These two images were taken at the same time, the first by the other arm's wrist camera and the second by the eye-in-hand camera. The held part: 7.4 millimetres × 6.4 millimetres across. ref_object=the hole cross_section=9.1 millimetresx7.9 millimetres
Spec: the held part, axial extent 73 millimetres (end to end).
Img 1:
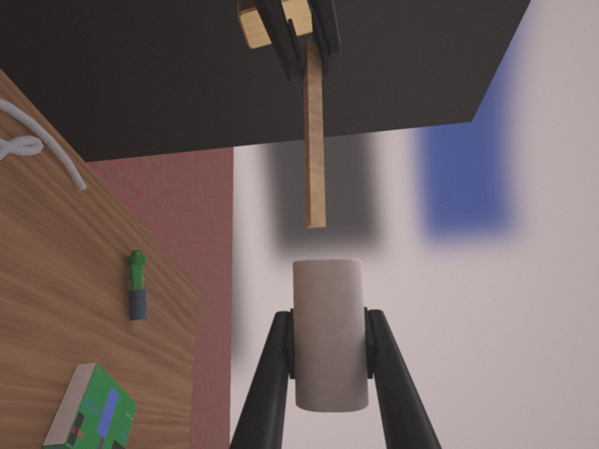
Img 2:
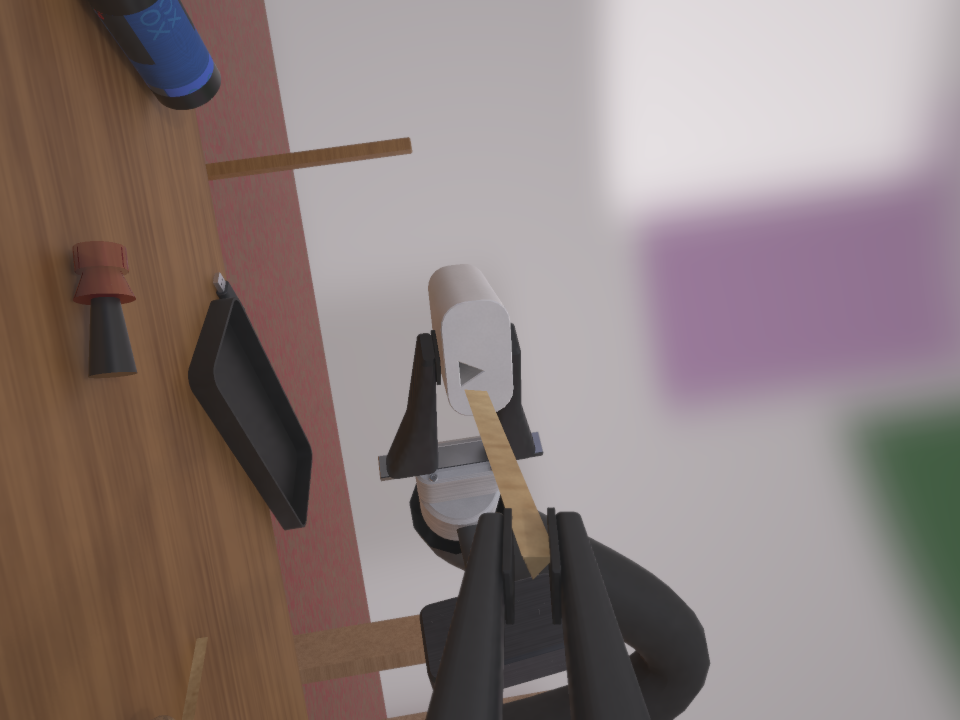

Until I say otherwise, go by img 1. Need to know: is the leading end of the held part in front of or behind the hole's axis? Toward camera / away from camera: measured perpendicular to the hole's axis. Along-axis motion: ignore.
in front

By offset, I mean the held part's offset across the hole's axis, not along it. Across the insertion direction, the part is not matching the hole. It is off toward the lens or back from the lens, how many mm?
Toward the lens, 1.8 mm.

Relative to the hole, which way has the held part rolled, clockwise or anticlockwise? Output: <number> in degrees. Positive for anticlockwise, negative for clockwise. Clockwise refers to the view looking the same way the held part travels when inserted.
+16

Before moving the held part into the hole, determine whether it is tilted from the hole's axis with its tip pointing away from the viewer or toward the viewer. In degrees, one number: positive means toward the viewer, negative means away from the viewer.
0

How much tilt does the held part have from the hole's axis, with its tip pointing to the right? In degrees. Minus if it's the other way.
0

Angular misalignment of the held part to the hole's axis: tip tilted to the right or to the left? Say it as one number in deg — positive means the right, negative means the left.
0
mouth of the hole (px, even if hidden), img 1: (315, 262)
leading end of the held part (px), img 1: (314, 226)
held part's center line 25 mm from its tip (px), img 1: (312, 160)
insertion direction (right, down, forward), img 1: [0.02, 0.99, -0.17]
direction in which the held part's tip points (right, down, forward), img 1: [0.02, 0.98, -0.17]
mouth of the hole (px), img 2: (467, 373)
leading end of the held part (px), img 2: (474, 395)
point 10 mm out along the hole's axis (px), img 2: (472, 386)
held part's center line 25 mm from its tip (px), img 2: (490, 437)
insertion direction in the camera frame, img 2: [-0.17, -0.41, 0.90]
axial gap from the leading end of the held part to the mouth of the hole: 12.7 mm
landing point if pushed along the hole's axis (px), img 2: (468, 378)
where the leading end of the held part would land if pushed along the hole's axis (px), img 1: (315, 262)
